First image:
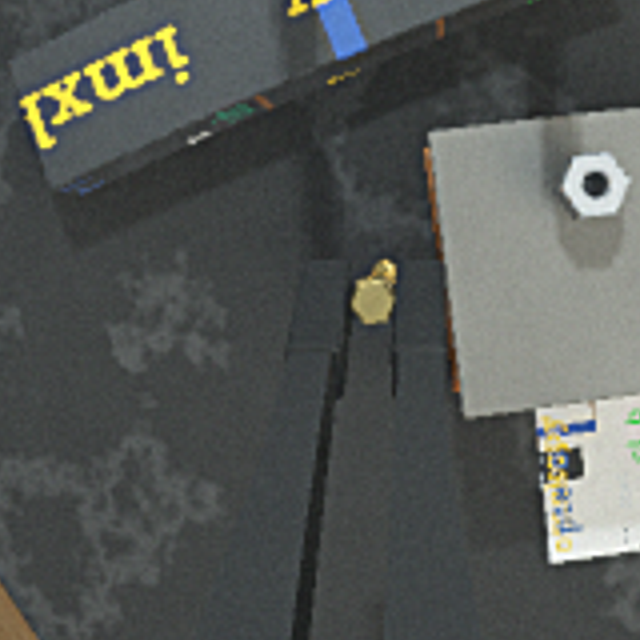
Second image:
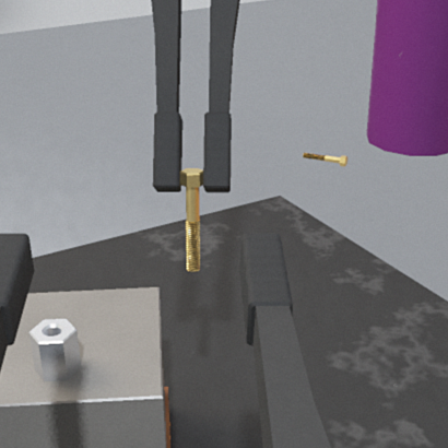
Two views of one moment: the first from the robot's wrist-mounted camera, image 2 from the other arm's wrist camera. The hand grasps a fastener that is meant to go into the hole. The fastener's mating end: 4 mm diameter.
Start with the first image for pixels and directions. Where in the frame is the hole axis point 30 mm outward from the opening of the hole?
[626, 172]
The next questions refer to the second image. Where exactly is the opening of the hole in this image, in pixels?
[52, 330]
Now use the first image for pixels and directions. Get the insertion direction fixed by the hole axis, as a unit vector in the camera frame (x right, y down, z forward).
[0.00, -0.04, 1.00]
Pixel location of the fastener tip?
[385, 271]
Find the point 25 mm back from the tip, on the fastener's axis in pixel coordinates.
[375, 296]
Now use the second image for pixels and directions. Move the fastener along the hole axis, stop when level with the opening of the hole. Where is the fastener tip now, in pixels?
[194, 302]
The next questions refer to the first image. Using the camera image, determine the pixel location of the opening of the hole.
[596, 184]
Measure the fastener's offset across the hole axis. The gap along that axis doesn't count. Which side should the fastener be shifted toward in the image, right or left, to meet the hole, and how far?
Right, 39.4 mm
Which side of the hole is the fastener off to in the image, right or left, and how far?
Left, 39.4 mm
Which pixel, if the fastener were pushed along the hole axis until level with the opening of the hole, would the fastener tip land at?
[388, 269]
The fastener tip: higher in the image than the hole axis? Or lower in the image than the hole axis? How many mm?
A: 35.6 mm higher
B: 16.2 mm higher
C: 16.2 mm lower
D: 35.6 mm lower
C
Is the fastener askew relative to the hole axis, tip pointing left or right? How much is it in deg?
right, 0.1°
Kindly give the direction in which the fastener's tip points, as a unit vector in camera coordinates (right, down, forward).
[0.00, -0.16, 0.99]
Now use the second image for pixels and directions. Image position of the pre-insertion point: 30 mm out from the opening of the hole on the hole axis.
[40, 236]
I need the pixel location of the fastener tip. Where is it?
[193, 269]
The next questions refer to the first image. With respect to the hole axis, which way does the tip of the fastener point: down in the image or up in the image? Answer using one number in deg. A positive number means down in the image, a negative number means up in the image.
-7.3
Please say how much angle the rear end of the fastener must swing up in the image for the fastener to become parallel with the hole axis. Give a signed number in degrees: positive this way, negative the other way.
7.3
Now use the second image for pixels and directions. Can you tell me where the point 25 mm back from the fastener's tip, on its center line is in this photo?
[192, 187]
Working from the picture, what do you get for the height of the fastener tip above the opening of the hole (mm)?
11.4 mm
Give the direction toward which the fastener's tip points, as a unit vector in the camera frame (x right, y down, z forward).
[0.01, 0.93, 0.36]
